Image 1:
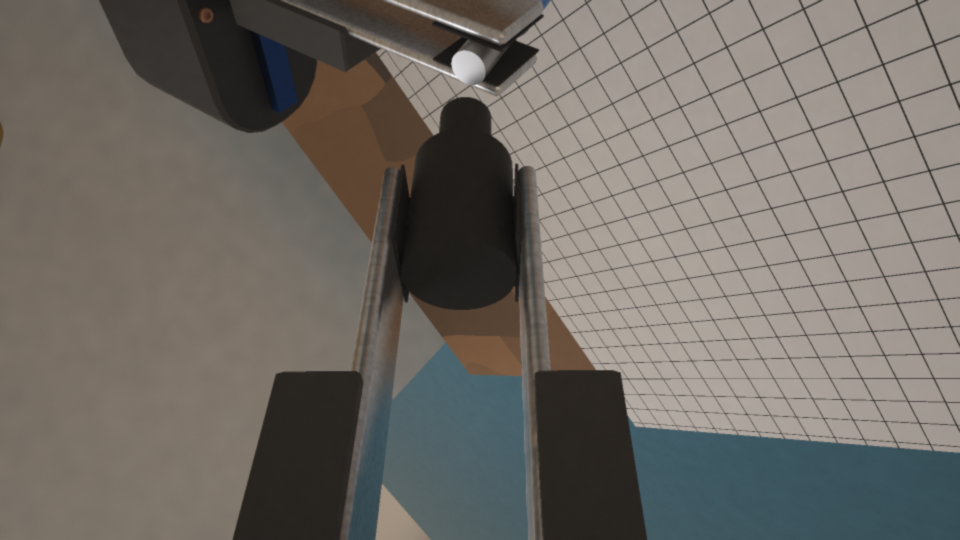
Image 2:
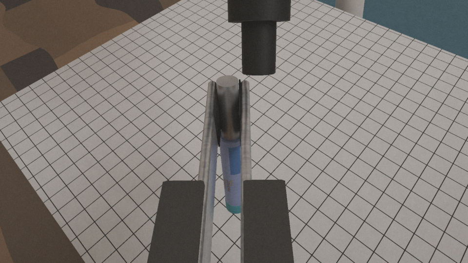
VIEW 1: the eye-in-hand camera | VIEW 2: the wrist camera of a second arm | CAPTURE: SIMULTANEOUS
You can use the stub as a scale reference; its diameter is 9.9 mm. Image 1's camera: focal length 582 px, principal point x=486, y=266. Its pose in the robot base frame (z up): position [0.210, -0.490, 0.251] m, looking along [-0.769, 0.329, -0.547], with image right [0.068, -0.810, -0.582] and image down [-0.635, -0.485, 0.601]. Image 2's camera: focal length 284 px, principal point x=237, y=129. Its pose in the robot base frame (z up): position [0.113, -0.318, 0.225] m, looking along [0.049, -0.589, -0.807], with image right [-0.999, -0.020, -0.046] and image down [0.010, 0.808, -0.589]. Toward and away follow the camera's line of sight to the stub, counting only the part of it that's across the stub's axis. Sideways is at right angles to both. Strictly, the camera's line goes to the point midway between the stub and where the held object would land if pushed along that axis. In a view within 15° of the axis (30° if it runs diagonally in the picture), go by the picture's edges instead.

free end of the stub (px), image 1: x=468, y=68
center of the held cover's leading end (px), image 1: x=465, y=118
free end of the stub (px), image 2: x=227, y=80
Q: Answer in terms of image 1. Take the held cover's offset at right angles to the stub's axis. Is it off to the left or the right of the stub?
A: right
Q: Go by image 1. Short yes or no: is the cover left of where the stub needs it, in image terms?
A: No
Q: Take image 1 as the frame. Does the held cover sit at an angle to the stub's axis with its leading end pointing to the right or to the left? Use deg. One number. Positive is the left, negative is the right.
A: 20
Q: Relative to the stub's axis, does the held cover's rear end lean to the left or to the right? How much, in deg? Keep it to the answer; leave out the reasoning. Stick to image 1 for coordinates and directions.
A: right, 20 degrees
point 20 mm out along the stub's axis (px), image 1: x=435, y=107
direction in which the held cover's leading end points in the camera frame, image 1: [0.00, -0.77, 0.63]
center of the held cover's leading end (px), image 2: x=258, y=73
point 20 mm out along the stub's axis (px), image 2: x=224, y=36
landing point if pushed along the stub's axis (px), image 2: x=258, y=78
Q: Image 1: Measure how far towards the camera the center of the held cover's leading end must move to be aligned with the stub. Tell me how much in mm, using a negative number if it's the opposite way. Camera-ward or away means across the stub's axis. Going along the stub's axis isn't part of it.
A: 12
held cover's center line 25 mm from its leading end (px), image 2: x=258, y=11
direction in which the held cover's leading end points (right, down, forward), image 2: [0.02, 0.95, 0.32]
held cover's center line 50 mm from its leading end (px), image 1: x=460, y=252
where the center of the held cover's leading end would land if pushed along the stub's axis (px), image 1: x=469, y=112
